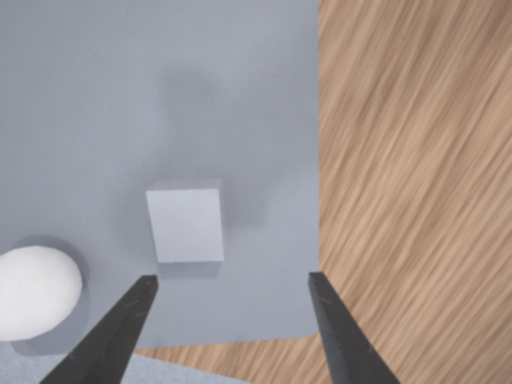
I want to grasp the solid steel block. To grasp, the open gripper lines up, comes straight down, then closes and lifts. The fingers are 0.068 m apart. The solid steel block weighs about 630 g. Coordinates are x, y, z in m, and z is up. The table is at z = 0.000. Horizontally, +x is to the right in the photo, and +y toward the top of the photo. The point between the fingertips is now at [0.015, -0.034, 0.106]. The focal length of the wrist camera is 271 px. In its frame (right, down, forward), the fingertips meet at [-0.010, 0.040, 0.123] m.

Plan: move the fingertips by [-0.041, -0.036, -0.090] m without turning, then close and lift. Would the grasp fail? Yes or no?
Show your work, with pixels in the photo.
Open fingertips: [148, 246] and [232, 245]
Their height above the table: 0.016 m
Way in: clear.
The fingers overlap it by 0.010 m from their tips.
Width at the pads: 0.051 m
Once gripped, the pads press on it head-on.
Weight: about 630 g
Center of mass: [190, 219], 0.022 m horizontally from the middle of where it's gripped
The pads can hold that.
Answer: No
